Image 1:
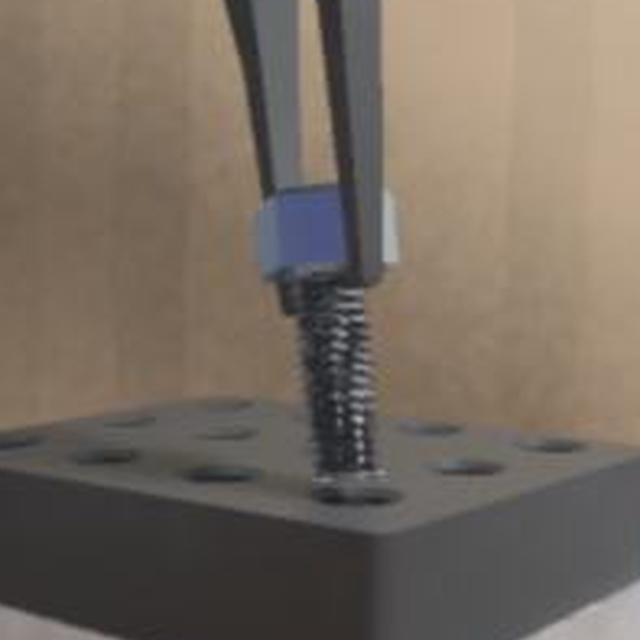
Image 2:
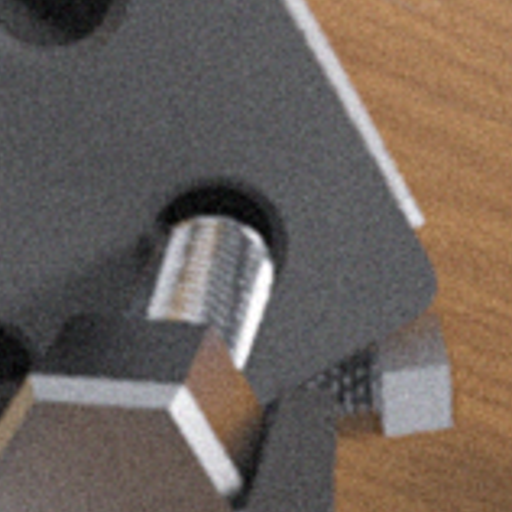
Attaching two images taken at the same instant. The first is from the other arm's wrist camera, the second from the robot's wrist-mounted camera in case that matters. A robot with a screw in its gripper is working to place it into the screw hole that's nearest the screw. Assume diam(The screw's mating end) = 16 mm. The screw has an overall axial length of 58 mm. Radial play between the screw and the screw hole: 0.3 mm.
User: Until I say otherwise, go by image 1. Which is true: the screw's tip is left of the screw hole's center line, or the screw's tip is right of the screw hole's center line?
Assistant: left
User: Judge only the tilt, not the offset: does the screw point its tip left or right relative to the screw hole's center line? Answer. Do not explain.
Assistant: right
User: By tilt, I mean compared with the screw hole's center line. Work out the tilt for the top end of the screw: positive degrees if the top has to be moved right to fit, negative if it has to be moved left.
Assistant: +6°
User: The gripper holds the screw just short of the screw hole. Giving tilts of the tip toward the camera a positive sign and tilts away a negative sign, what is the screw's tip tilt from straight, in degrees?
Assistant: +12°
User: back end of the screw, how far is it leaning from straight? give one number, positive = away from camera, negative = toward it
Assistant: +12°
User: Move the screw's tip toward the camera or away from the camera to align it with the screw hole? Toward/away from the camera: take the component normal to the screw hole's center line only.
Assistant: away
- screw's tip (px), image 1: (347, 480)
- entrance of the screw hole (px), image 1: (355, 495)
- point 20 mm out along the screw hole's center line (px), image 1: (356, 397)
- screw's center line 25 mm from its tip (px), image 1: (335, 356)
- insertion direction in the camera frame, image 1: [-0.03, 0.95, 0.30]
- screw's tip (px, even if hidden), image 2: (214, 269)
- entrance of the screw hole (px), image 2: (212, 247)
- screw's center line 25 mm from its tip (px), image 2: (175, 352)
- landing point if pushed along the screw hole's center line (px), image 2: (213, 260)
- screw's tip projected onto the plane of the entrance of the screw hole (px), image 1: (346, 496)
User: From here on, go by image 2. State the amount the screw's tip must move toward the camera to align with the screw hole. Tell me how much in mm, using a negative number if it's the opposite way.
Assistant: 1.9
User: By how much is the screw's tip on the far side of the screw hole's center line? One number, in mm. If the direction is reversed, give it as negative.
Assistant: 1.9
